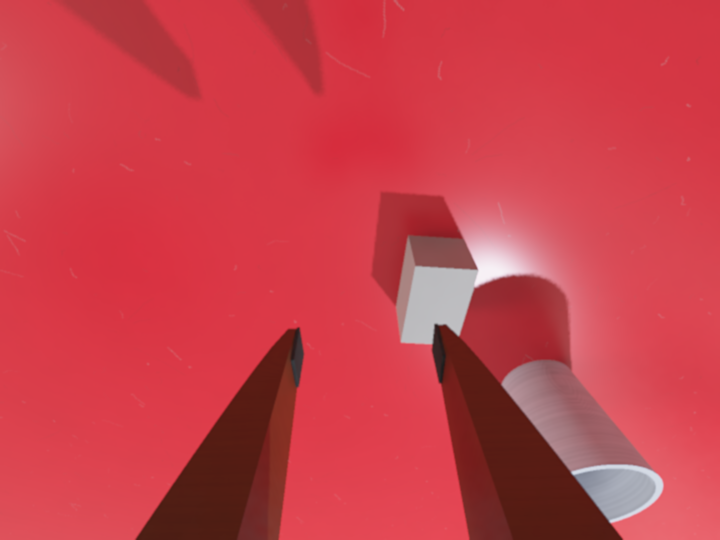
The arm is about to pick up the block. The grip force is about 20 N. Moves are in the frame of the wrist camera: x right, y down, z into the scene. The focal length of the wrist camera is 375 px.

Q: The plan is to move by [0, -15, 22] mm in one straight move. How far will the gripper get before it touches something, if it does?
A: All the way

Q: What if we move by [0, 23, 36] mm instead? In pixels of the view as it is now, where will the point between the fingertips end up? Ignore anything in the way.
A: [366, 373]

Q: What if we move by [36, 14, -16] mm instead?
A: [478, 391]
